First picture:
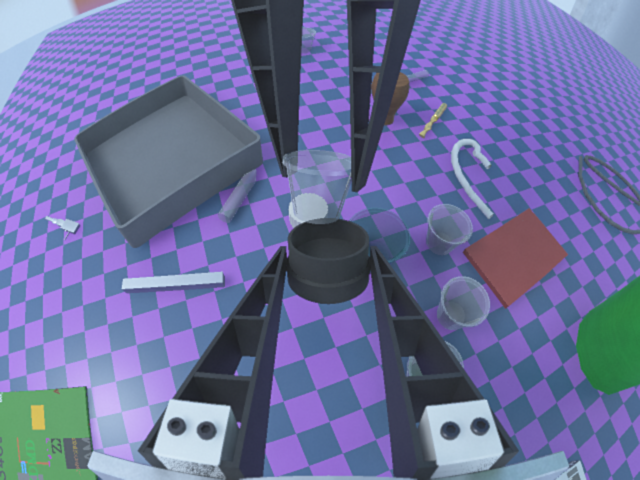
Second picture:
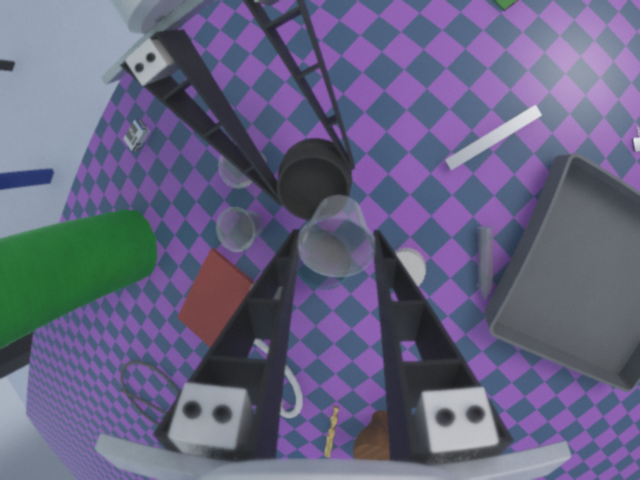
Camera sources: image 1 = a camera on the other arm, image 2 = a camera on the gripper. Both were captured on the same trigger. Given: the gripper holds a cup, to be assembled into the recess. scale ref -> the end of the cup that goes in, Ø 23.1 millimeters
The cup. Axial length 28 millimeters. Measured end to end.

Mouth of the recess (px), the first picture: (328, 237)
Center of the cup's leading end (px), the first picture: (316, 213)
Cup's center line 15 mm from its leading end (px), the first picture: (319, 185)
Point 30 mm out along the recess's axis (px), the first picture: (328, 175)
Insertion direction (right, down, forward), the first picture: [0.00, 0.85, 0.53]
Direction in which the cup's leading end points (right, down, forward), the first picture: [-0.09, 0.87, 0.48]
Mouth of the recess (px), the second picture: (313, 189)
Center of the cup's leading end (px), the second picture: (339, 214)
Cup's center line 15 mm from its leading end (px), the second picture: (337, 231)
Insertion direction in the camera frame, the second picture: [0.02, -0.57, 0.82]
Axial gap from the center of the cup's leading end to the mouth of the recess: 3.1 mm
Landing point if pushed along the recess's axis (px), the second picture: (339, 211)
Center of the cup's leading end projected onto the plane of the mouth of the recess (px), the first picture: (317, 219)

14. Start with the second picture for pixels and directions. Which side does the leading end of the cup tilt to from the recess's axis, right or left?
Right

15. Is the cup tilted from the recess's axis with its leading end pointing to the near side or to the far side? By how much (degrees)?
Near side, 5.1°

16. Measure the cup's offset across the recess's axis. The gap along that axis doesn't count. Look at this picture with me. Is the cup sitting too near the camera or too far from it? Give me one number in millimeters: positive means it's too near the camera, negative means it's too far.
-11.6 mm

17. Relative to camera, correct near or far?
Near

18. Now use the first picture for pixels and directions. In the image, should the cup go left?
No
